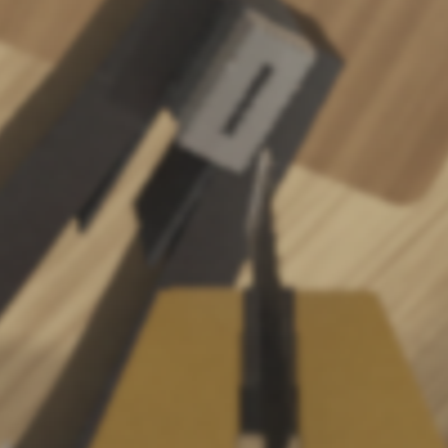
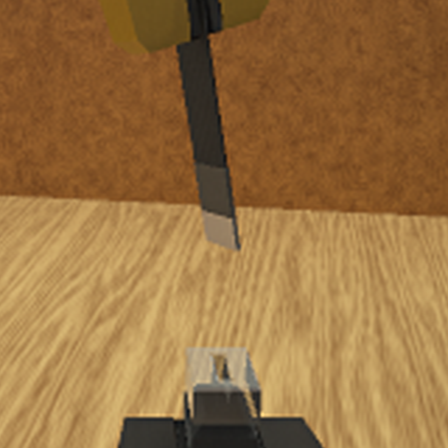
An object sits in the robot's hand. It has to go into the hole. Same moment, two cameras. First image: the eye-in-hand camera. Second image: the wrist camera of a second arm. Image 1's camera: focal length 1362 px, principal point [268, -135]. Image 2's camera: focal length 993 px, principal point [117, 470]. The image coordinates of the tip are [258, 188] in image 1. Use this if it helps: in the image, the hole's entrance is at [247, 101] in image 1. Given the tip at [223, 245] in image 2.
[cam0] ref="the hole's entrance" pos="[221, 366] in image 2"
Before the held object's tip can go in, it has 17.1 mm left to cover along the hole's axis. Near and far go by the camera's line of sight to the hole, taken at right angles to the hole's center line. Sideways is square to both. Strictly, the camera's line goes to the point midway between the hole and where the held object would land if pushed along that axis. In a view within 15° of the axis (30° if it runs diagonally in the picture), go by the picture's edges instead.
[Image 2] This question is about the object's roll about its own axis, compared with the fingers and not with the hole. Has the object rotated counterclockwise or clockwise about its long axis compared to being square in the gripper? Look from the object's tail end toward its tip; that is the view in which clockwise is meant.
Clockwise
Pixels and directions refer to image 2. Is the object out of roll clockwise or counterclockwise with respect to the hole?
Counterclockwise
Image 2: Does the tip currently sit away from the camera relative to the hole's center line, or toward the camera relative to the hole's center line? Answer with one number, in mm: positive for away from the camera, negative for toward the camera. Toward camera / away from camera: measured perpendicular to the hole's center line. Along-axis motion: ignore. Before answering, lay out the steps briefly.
Image 2: tip at [223, 245], hole at [221, 366]
Image 1: tip at [258, 188], hole at [247, 101]
Let g be the gap along the axis, d the offset away from image 2's camera, and s the offset to the right in image 2
s ≈ -0.6 mm
In image 2 it looks 15.2 mm out along the axis: 0.94 g + 0.33 d = 15.2
In image 1 it looks -2.8 mm across the axis (right is positive): 0.87 d + 0.49 s = -2.8
Solving: g = 17.2 mm, d = -2.9 mm
=> -2.9
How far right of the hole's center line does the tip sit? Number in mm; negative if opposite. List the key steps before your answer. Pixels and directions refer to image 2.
Tip at [223, 245], hole at [221, 366]
Gap along the axis ≈ 17.1 mm
Pushed straight in, it lands at [217, 373]
Its miss has a component of 4.3 px left
Scale that way ≈ 7.43 px/mm
Offset = 4.3 / 7.43 = 0.6 mm
=> -0.6
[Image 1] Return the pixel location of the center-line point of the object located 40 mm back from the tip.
[275, 398]
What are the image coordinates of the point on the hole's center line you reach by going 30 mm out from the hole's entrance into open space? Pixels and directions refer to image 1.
[307, 233]
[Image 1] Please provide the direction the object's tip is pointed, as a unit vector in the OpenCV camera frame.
[-0.04, -0.17, 0.98]
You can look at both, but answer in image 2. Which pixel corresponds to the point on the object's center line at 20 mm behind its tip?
[197, 79]
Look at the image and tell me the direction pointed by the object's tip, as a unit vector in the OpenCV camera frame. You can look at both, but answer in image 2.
[0.20, 0.88, 0.43]
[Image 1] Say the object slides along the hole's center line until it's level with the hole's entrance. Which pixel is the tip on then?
[228, 118]
